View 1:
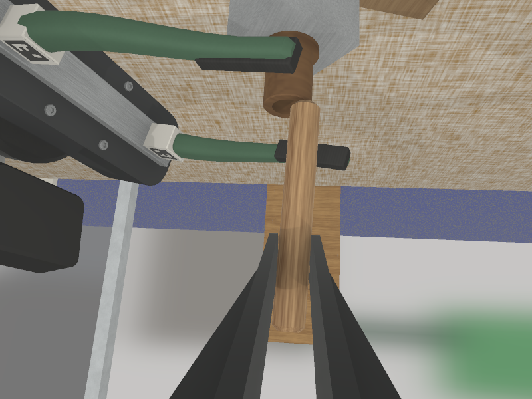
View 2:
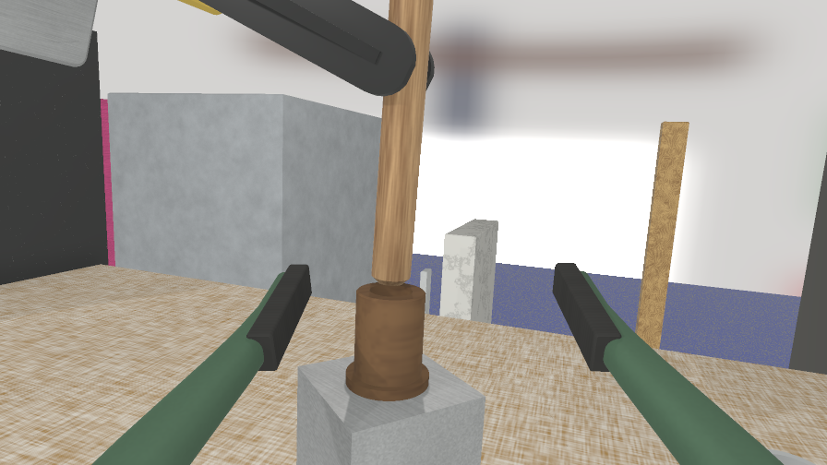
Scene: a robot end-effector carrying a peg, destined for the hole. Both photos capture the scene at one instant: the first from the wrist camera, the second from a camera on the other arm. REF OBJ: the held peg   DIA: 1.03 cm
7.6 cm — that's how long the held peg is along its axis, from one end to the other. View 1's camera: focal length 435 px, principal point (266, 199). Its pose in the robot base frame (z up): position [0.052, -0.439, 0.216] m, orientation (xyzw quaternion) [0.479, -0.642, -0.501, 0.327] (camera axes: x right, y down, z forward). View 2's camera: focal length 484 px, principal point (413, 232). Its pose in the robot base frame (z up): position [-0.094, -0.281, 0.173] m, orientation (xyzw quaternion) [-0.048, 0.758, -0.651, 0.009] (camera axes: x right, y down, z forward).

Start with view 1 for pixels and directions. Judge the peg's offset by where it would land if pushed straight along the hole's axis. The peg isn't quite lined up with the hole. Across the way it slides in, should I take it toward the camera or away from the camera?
away
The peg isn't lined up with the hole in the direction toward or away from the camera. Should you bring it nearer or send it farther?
Farther
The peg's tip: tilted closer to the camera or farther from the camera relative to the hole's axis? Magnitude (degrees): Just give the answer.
3° closer
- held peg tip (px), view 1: (305, 104)
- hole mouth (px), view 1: (287, 107)
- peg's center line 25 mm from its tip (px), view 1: (300, 173)
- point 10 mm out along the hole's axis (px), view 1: (285, 133)
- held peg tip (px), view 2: (390, 281)
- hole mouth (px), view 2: (391, 290)
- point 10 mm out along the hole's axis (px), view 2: (392, 250)
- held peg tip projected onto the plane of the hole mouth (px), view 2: (390, 283)
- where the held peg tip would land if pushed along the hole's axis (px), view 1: (305, 103)
